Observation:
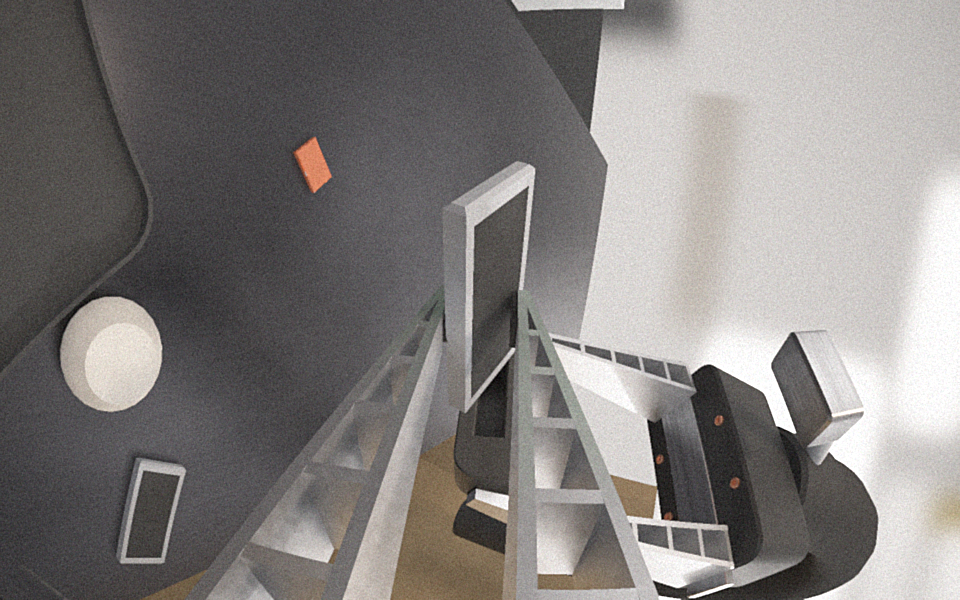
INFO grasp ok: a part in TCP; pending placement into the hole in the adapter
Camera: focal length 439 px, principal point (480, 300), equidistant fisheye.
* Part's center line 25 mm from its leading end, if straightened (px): (486, 323)

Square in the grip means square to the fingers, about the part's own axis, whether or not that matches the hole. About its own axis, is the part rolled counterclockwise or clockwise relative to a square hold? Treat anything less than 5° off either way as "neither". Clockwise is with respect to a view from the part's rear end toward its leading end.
Clockwise

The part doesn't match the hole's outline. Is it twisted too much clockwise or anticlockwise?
clockwise

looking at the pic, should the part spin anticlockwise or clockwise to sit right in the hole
anticlockwise

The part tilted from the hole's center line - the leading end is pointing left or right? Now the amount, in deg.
0°
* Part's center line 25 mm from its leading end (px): (487, 321)
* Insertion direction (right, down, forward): [-0.02, 0.75, 0.66]
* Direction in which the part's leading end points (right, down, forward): [-0.03, 0.77, 0.63]
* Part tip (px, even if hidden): (484, 378)
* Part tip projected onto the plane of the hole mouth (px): (483, 395)

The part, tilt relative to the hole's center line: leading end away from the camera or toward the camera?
Toward
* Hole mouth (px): (492, 391)

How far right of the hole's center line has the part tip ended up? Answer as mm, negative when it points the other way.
-3.0

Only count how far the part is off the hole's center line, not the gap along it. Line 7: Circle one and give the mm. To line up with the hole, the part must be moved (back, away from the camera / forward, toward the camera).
Back, away from the camera, 1.6 mm
